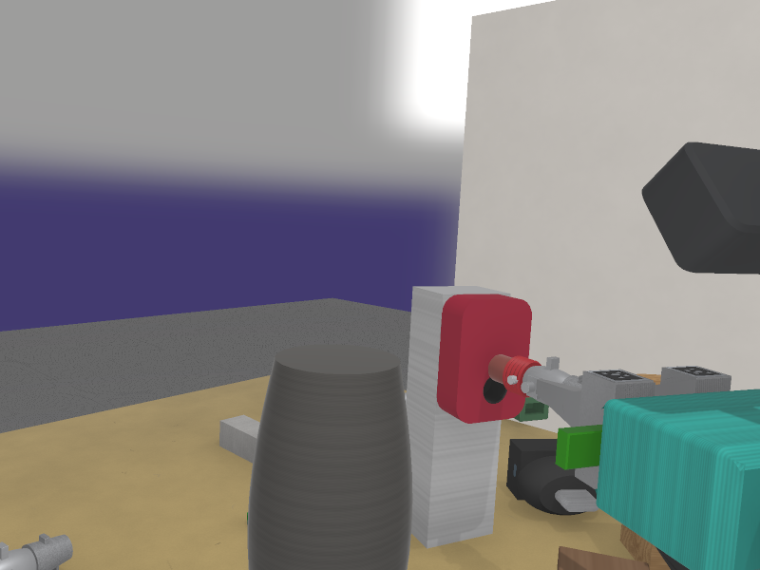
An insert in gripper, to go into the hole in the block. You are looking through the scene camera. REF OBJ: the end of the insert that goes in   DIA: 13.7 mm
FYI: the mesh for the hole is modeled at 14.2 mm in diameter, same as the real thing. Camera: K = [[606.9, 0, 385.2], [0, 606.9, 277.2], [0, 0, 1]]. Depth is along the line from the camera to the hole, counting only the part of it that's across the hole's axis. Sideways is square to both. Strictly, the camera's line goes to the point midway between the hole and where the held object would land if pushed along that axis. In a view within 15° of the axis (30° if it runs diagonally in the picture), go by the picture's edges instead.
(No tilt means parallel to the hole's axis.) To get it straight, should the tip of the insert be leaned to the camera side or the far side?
Lean it 6.5° to the far side.

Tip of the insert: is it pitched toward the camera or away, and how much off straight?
Toward, 6.5°

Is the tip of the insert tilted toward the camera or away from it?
toward

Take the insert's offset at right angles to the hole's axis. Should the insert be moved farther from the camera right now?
Yes

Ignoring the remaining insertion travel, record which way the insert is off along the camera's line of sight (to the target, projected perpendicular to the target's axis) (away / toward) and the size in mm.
Toward, 4.8 mm

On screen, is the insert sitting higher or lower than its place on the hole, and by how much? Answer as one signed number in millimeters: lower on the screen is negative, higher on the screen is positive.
+10.6 mm

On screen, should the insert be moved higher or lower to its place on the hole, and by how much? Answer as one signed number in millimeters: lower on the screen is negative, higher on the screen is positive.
-10.6 mm
